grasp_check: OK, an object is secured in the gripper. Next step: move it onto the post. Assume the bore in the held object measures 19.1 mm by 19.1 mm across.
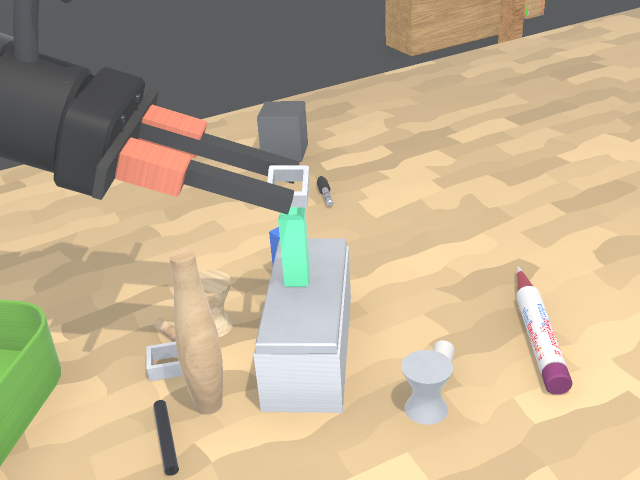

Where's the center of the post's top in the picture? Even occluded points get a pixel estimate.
x=291, y=210
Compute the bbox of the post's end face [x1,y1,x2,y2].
[281, 206, 301, 215]
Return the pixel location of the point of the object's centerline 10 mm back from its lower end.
x=287, y=181
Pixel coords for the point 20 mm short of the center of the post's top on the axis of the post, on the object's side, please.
x=289, y=183
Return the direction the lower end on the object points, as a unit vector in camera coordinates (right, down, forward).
[0.04, 0.62, 0.78]
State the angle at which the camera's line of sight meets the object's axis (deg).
42.4
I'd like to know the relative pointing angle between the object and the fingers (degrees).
72.9
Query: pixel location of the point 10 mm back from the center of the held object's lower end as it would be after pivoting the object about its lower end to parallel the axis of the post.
x=287, y=178
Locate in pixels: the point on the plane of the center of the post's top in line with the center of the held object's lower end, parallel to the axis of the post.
x=290, y=211
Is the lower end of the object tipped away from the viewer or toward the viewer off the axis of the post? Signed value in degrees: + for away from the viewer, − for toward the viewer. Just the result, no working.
19.8
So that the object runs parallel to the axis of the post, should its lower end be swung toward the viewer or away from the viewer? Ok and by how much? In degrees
19.8° toward
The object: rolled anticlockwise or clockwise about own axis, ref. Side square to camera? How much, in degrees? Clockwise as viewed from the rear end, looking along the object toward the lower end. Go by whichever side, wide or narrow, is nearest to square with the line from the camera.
8.3° clockwise
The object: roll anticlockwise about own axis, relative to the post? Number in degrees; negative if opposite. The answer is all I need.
0.9
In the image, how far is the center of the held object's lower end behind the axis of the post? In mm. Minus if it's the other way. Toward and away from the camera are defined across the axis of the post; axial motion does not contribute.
-0.7
